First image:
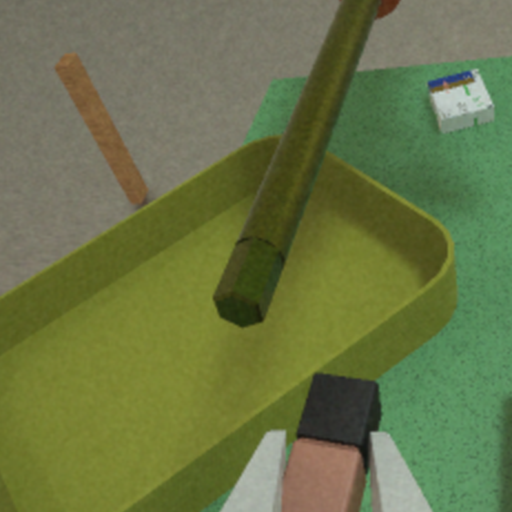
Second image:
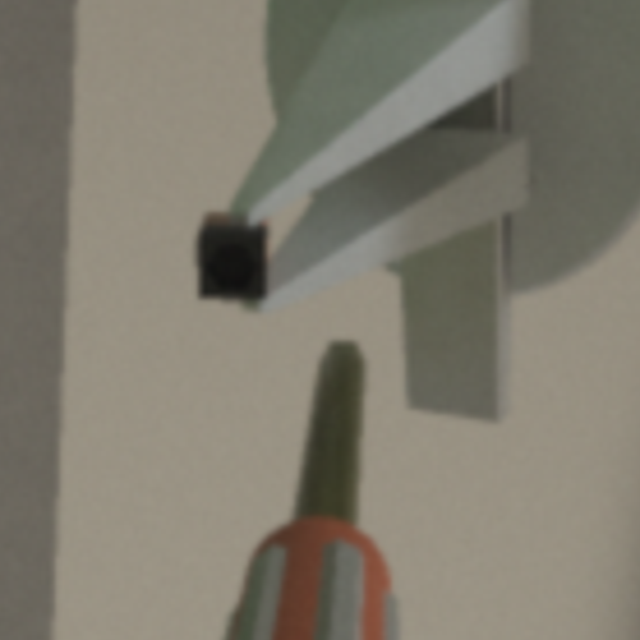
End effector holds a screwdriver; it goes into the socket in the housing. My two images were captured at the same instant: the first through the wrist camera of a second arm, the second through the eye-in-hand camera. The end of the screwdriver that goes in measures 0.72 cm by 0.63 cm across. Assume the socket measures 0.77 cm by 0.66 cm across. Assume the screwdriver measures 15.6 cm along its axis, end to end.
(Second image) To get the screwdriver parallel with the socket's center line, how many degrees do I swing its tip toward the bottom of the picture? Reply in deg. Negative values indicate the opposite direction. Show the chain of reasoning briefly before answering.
Tip at [342, 361]
50 mm back along its center line: [330, 467]
If it were straight, that would be at [359, 459]
The difference has a component of 8.6 px toward the bottom of the picture
At about 8.21 px/mm, that's 8.6 / 8.21 = 1.0 mm
Its back end leans asin(1.0 / 50) = 1° that way, so its tip points toward the top of the picture
So: 1
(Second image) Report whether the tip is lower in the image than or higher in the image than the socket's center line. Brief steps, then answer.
Tip at [342, 361], socket at [232, 267]
Gap along the axis ≈ 0.4 mm
Pushed straight in, it lands at [342, 360]
Its miss has a component of 92.8 px toward the bottom of the picture
Scale that way ≈ 6.95 px/mm
Offset = 92.8 / 6.95 = 13.4 mm
So: lower
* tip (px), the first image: [237, 312]
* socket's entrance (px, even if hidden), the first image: [348, 395]
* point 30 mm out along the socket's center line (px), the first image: [389, 241]
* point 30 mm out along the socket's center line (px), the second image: [224, 308]
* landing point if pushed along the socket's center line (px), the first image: [236, 314]
